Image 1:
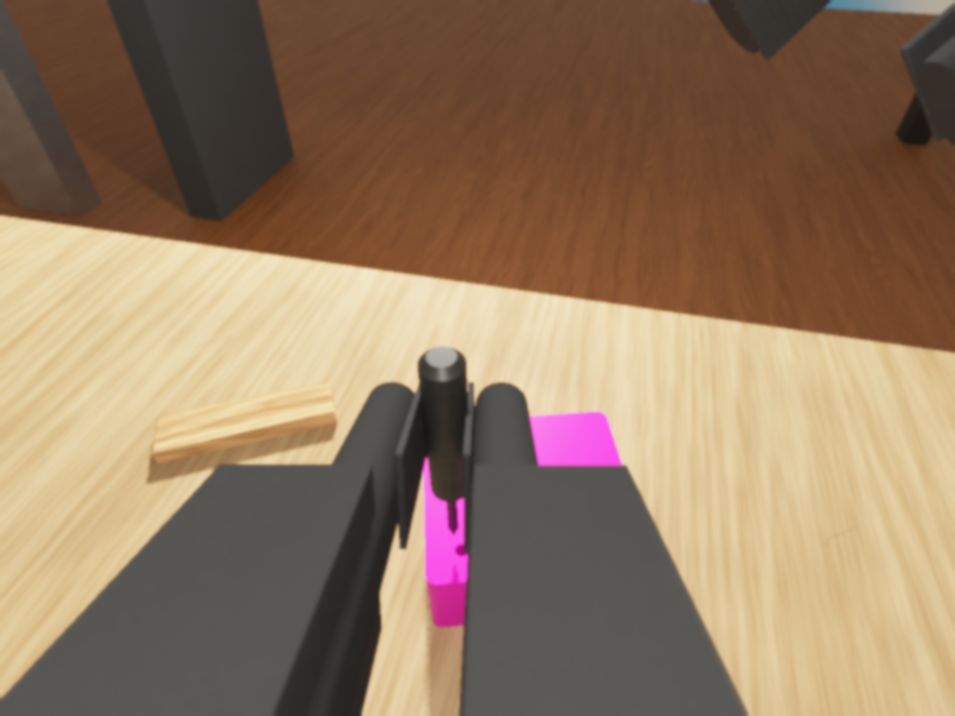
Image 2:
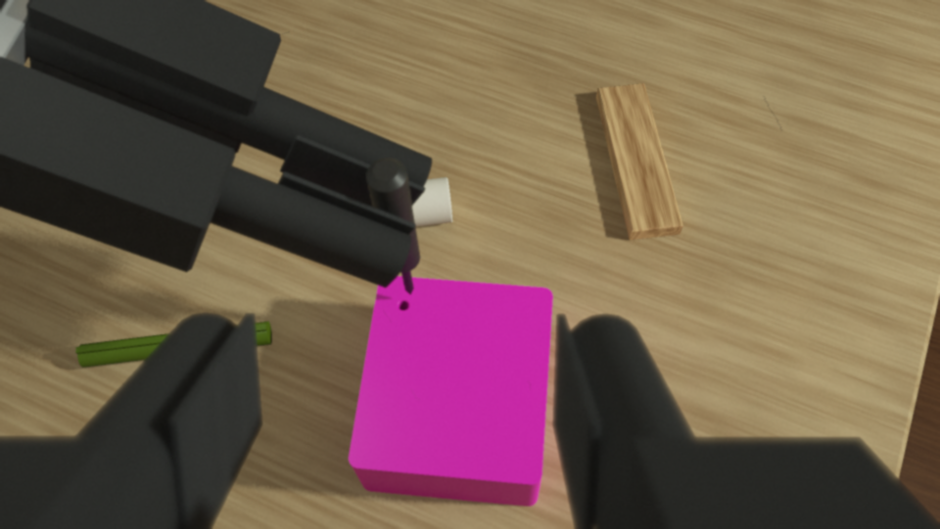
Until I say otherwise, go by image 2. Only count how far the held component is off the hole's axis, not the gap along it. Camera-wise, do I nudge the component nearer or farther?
nearer
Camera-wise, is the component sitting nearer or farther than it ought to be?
farther
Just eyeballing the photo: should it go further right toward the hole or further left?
It should go further left.
